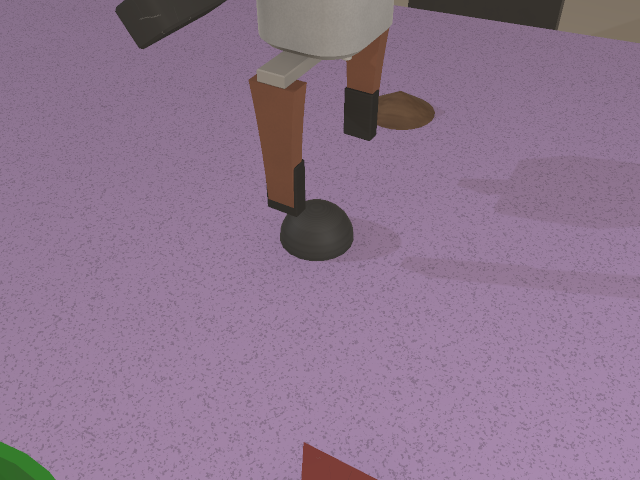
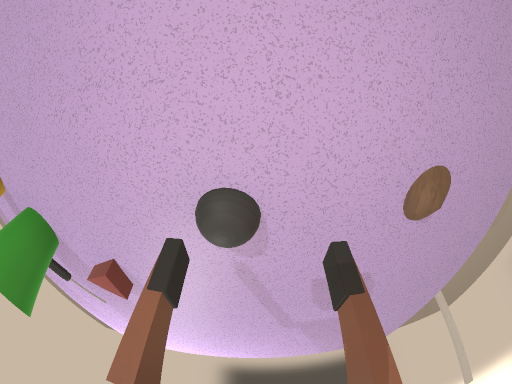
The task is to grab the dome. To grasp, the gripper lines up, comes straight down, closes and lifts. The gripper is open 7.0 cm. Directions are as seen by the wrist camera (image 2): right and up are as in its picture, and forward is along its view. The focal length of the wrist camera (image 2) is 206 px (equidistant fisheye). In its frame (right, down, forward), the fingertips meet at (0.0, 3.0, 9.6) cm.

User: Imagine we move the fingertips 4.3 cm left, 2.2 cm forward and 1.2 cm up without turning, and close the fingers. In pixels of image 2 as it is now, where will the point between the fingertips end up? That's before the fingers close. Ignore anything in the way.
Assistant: (185, 221)

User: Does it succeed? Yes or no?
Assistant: No

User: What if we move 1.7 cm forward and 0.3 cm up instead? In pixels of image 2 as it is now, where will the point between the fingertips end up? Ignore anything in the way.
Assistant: (256, 240)

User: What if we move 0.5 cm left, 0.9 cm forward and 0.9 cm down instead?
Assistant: (246, 264)
